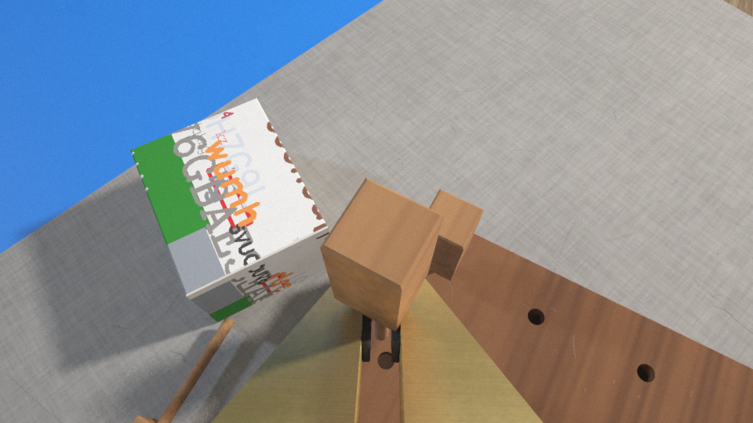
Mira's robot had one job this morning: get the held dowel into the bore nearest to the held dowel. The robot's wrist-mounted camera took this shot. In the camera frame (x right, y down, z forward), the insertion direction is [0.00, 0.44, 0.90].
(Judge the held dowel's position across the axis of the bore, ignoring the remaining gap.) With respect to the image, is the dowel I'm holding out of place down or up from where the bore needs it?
up
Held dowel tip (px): (381, 333)
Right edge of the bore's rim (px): (394, 360)
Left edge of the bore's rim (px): (377, 360)
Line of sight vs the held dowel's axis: 12°
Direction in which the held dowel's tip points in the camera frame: [0.00, 0.44, 0.90]
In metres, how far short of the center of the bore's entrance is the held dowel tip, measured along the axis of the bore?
Hard to tell from nearly end-on: probably 0.0120 to 0.0290 m. A look from the side would help.
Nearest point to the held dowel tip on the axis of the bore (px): (387, 346)
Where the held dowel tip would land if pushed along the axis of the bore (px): (380, 349)
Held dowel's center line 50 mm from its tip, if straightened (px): (382, 275)
